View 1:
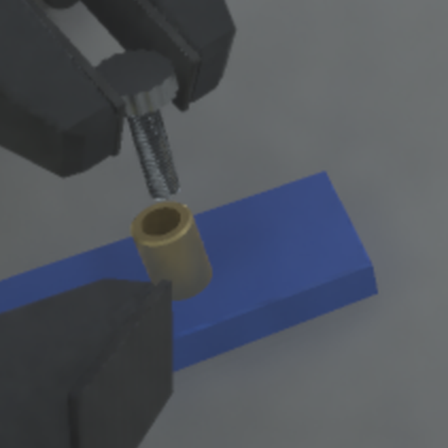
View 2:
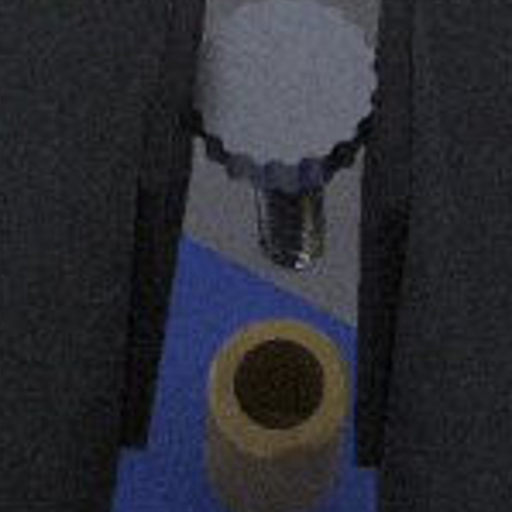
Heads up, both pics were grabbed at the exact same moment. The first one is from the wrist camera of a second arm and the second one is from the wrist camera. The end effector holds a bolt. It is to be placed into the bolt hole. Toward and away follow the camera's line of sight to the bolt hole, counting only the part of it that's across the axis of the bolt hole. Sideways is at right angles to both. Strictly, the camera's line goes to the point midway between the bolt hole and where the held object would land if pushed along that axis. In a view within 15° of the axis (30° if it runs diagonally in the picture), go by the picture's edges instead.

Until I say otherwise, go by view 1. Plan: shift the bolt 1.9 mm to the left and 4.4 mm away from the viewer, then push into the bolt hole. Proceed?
No. Swing the bolt's rear end 4° to the left, pivoting on its tip. Then make that move, and slide it straight in.
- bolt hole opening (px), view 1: [160, 221]
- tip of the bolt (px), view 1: [164, 190]
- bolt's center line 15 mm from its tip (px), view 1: [139, 99]
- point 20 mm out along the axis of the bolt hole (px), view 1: [118, 112]
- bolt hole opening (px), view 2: [279, 383]
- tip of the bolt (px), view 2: [292, 240]
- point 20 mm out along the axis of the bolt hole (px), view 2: [294, 238]
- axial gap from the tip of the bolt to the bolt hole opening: 9.1 mm
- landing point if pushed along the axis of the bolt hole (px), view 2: [286, 304]
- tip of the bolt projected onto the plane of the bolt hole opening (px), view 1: [182, 237]
